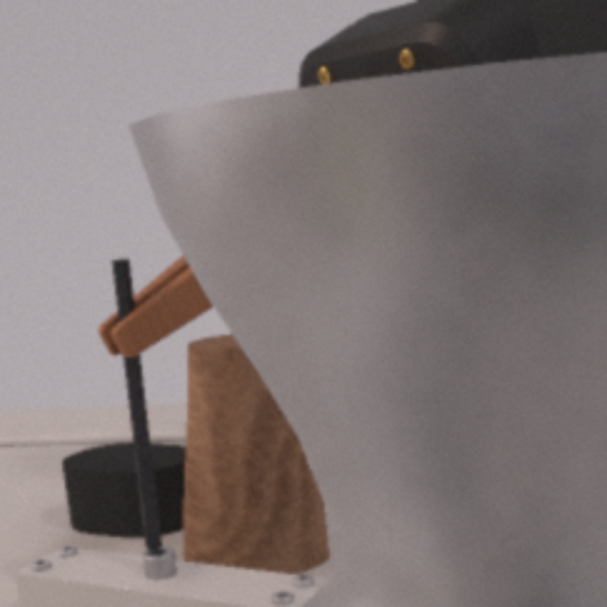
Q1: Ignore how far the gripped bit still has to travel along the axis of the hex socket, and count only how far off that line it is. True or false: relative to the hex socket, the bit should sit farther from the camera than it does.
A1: False
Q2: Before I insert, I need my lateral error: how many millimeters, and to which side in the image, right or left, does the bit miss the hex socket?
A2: 1 mm, left
